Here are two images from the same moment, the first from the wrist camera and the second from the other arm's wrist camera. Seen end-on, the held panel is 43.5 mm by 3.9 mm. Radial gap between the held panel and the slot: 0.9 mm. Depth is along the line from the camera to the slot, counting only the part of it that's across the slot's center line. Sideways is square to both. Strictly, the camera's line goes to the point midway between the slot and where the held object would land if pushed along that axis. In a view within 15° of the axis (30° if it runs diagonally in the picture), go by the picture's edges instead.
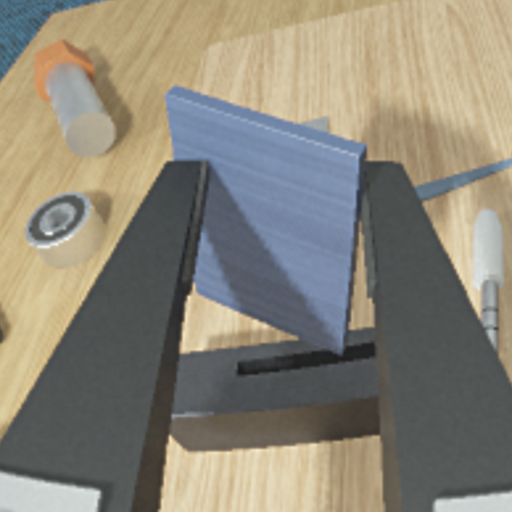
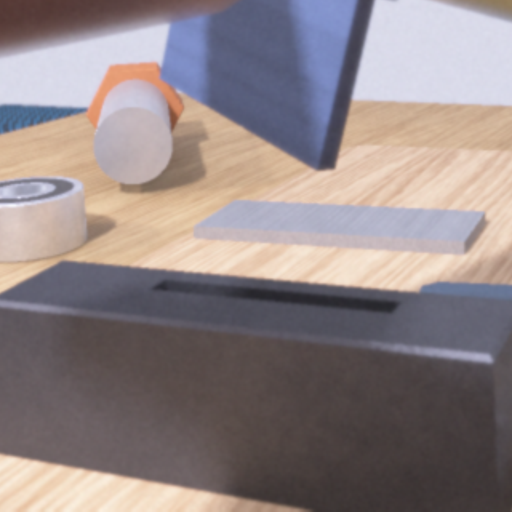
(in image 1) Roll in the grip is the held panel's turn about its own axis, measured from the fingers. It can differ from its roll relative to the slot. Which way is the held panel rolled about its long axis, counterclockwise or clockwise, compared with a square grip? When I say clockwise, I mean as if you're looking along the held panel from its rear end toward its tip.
clockwise

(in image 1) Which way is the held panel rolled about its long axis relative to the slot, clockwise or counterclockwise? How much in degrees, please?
clockwise, 26°

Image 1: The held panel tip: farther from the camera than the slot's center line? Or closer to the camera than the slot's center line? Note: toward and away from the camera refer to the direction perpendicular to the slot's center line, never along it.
closer

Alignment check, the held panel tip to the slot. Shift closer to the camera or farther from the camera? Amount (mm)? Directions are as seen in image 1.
farther, 3.9 mm

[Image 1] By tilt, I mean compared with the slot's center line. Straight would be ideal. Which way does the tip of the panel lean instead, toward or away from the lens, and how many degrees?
Away from the lens, 7°

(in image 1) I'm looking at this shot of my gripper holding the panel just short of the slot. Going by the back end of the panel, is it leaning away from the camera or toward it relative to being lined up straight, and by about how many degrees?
Toward the camera, 7°
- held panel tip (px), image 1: (269, 319)
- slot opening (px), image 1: (307, 360)
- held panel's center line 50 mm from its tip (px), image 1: (263, 187)
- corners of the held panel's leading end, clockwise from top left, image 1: (203, 284), (347, 344), (341, 355), (196, 294)
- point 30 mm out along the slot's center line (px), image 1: (277, 306)
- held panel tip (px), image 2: (239, 121)
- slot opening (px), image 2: (271, 295)
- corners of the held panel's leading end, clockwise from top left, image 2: (158, 79), (176, 79), (335, 170), (316, 172)
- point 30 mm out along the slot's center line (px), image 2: (262, 124)
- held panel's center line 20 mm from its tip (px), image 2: (264, 5)
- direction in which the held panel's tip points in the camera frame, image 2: [-0.21, 0.96, 0.20]
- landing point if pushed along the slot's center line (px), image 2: (250, 304)
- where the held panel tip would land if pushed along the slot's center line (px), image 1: (302, 374)
